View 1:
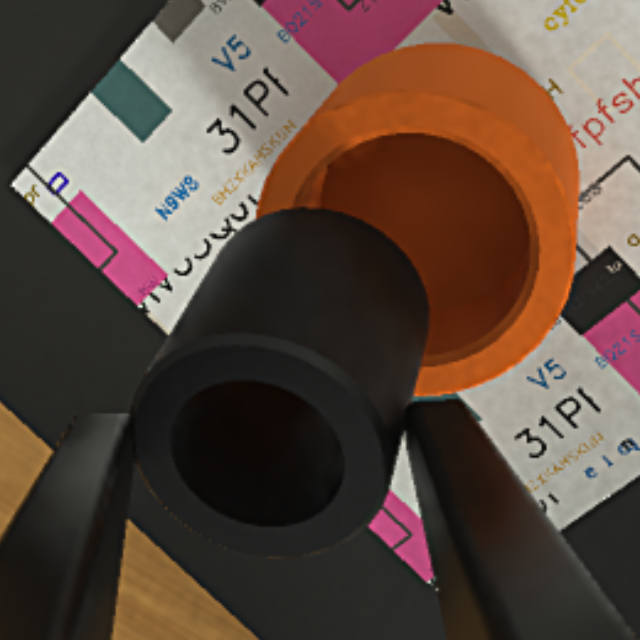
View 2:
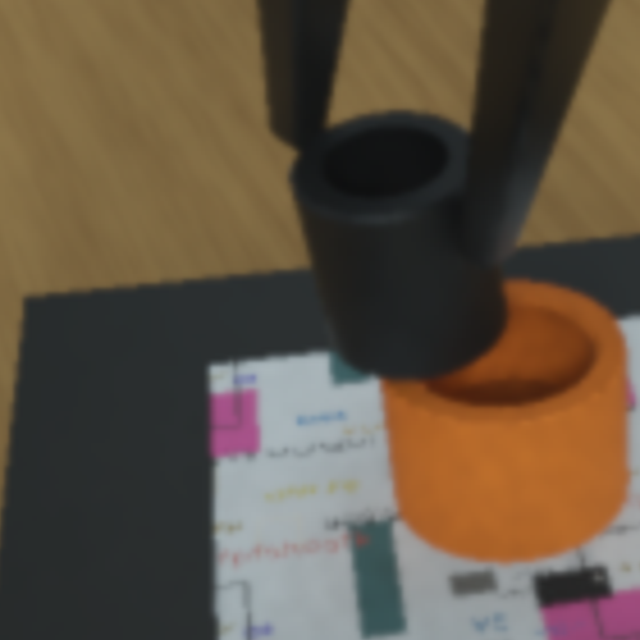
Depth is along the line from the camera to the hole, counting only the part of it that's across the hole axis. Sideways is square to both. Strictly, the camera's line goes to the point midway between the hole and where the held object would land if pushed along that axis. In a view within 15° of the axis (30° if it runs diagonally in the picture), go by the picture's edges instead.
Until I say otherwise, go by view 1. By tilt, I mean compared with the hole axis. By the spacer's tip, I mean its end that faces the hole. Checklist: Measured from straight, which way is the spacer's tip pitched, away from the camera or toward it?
The tip is pitched 6° toward the camera.
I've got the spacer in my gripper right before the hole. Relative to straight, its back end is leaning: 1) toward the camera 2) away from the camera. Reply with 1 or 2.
2
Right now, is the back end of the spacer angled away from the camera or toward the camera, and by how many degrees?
Away from the camera, 6 degrees
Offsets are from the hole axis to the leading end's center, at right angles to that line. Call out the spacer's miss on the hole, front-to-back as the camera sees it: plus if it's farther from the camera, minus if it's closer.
+10.0 mm
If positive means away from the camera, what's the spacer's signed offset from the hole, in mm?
+10.0 mm
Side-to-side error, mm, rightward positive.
-6.9 mm
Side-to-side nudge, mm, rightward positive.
6.9 mm
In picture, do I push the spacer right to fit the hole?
Yes
